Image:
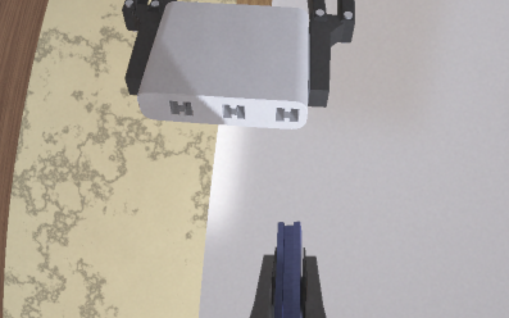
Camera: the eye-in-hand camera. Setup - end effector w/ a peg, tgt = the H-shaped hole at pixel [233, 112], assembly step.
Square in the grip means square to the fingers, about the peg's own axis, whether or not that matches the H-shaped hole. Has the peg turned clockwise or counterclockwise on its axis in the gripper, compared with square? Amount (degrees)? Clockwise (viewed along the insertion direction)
7 deg counterclockwise
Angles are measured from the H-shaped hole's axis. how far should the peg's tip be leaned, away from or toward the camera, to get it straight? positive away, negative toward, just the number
-9°
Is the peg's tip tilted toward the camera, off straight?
No.
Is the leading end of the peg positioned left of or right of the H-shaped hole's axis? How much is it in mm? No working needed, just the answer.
26.9 mm right
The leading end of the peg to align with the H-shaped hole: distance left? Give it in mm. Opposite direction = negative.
26.9
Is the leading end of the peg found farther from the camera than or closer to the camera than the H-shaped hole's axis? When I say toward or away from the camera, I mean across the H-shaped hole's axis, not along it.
farther
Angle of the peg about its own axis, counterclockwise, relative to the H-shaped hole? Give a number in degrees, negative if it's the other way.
9
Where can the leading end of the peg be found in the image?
(290, 227)
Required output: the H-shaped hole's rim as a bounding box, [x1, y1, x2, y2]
[221, 105, 244, 119]
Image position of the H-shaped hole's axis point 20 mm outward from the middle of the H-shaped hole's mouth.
(228, 150)
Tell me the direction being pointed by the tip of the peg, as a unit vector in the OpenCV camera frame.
[-0.01, -0.61, 0.79]
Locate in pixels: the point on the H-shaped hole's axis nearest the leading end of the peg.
(220, 218)
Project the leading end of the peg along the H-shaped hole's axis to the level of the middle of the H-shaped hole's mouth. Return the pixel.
(292, 122)
